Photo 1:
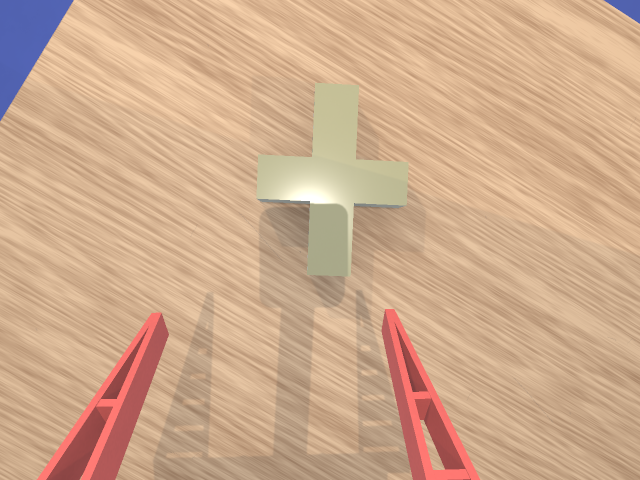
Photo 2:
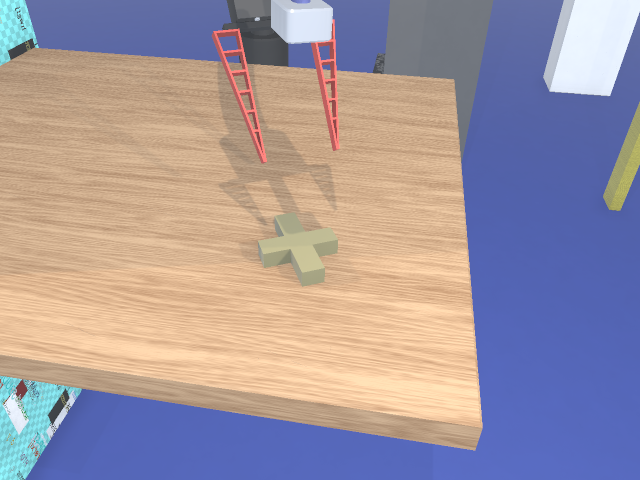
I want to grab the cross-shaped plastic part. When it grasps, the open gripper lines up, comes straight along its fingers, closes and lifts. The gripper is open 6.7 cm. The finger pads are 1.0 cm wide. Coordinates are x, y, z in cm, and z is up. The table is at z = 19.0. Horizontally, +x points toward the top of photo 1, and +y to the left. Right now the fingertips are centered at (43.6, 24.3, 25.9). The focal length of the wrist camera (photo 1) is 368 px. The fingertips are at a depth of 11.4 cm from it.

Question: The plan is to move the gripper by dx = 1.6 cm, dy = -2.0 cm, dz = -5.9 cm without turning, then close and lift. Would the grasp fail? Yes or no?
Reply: No

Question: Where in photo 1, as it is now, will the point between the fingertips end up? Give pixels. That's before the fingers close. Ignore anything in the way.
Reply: (329, 257)

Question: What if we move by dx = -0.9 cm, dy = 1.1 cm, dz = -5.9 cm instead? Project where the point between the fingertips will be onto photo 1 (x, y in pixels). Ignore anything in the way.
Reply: (262, 310)

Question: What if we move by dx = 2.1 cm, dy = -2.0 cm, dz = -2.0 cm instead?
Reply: (334, 251)

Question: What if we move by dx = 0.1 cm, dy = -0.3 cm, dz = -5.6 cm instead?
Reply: (292, 291)

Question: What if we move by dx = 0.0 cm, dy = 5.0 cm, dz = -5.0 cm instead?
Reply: (172, 295)
